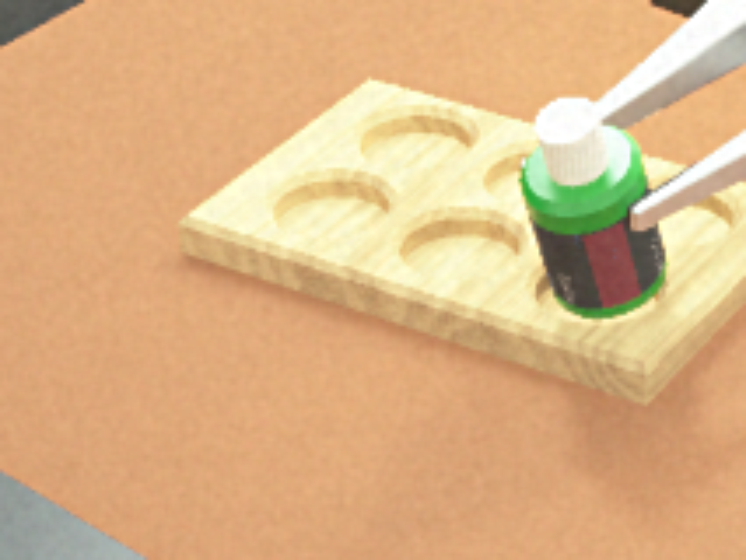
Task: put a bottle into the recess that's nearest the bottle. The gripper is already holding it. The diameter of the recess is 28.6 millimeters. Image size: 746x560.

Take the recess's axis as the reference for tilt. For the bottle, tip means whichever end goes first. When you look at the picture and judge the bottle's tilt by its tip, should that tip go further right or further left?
The tip should go further left.

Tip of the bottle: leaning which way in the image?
Right

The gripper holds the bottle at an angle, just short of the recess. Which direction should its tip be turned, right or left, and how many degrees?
Left, 12 degrees

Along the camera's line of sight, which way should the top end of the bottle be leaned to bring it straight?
Away from the camera

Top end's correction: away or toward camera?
away

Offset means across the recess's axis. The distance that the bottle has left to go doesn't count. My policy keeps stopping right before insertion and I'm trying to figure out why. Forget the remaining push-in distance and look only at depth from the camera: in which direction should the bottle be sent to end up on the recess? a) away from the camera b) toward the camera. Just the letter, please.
a

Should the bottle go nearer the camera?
No

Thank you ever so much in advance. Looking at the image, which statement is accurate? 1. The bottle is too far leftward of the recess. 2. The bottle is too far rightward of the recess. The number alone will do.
2
